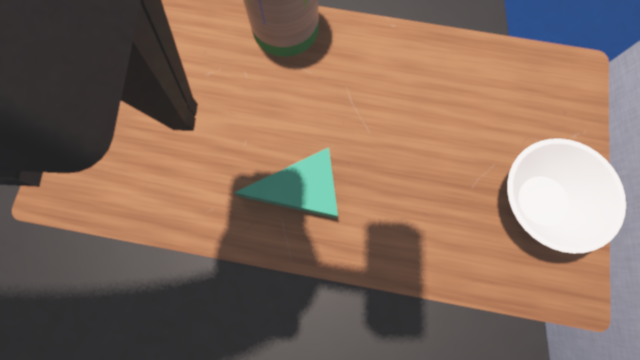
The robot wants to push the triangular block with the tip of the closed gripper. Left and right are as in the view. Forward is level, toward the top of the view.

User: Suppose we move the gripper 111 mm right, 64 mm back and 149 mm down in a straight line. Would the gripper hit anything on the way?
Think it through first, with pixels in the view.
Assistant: Path of the gripper's tip: (185, 116) to (379, 264)
Height above the table: 141 mm to -9 mm
After 186 mm, a finger hits the table at (379, 268).
Answer: Yes
